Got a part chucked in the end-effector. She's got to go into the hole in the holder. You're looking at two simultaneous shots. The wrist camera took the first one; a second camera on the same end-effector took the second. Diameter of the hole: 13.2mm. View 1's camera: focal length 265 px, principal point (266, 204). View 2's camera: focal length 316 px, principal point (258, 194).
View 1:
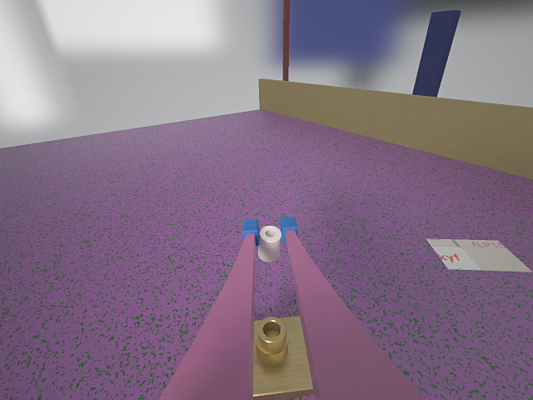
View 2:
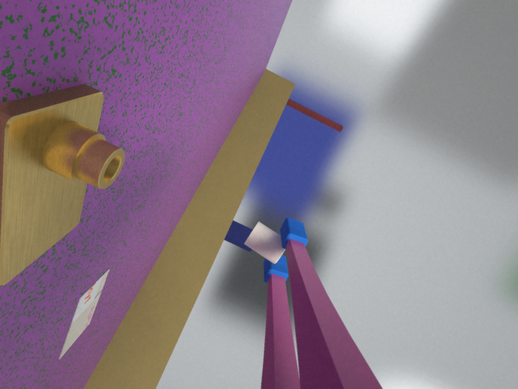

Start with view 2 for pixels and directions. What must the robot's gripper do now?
Tilt the part's back end 8 deg up in the image and 6 deg away from the camera, pivoting on its leading end. Shift the part 1.0 mm down in the image and 0.6 mm away from the camera. Then push it straight in.
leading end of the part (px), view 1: (268, 253)
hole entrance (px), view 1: (271, 328)
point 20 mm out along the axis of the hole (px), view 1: (271, 310)
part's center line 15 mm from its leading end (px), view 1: (270, 236)
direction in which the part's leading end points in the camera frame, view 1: [-0.05, 0.77, 0.64]
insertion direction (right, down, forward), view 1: [0.02, 0.87, 0.50]
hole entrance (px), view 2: (112, 169)
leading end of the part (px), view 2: (251, 232)
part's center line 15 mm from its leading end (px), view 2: (277, 250)
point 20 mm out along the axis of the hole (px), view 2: (152, 188)
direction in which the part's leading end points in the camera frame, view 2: [-0.84, -0.55, 0.06]
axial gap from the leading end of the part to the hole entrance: 71.1 mm
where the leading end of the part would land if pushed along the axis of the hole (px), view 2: (113, 167)
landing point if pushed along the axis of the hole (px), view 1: (270, 328)
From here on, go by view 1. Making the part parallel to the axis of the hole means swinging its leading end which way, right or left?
right
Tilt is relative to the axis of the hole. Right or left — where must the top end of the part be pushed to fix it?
It must be pushed to the left.
